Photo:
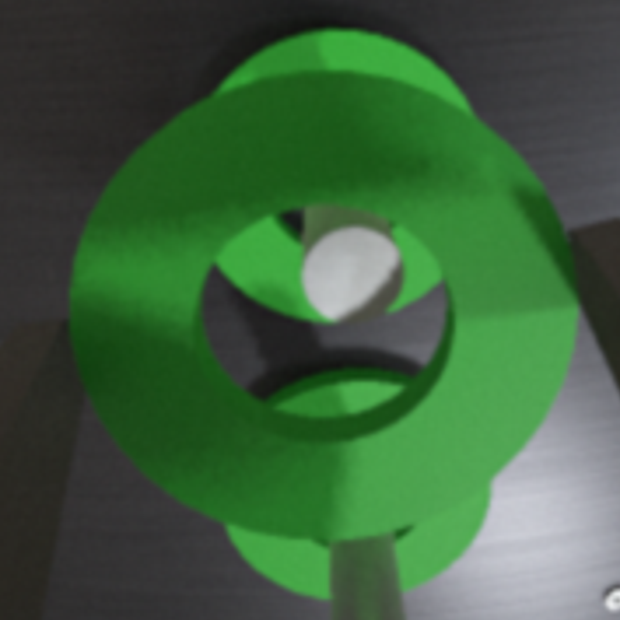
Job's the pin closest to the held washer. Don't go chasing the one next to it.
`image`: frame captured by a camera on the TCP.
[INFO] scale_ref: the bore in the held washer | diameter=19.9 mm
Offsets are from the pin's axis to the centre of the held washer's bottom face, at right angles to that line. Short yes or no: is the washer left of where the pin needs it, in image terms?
Yes
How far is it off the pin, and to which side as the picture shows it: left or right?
2.8 mm to the left
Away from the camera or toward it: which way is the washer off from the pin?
away
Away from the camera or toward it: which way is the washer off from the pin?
away
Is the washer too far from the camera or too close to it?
Too far from the camera, by 1.2 mm.
